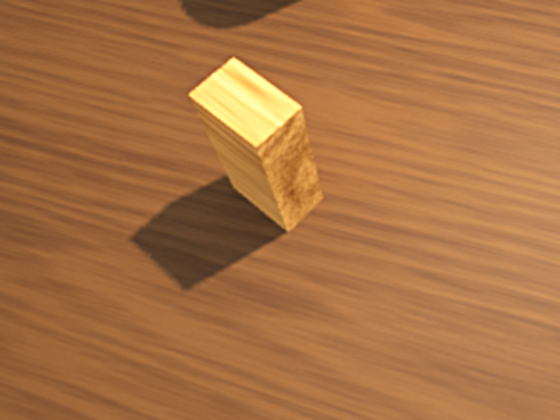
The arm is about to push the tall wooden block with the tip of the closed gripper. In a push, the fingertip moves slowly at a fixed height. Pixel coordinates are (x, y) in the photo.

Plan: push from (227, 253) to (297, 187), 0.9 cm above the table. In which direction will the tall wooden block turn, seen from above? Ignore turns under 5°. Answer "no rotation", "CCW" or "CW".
CCW
